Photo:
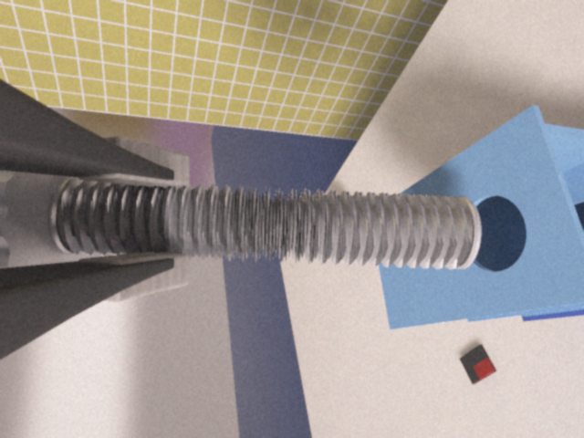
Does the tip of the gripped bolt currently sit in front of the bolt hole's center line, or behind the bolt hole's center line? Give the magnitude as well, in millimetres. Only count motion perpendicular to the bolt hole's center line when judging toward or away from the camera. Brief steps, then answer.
Leading end at (462, 233), bolt hole at (491, 233)
Gap along the axis ≈ 9.9 mm
Pushed straight in, it lands at (490, 233)
Its miss has a component of 0.3 px away from the viewer
Scale that way ≈ 3.08 px/mm
Offset = 0.3 / 3.08 = 0.1 mm
So: 0.1 mm behind

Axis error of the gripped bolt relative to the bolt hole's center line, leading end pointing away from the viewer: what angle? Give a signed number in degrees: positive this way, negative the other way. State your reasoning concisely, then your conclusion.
If it were straight, the gripped bolt would be seen about 45° from end-on
It's seen about 63° from end-on
Its rear end leans 63 - 45 = 18° away from the viewer, so its leading end points toward the viewer
So: -18

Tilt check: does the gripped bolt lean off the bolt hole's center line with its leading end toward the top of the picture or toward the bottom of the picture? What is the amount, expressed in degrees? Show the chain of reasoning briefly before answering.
Leading end at (462, 233)
50 mm back along its center line: (274, 224)
If it were straight, that would be at (285, 230)
The difference has a component of 6.5 px toward the top of the picture
At about 4.2 px/mm, that's 6.5 / 4.2 = 1.5 mm
Its rear end leans asin(1.5 / 50) = 2° that way, so its leading end points toward the bottom of the picture
So: 2° down
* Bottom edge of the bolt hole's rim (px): (491, 271)
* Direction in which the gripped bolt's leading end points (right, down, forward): [1.00, 0.04, 0.05]
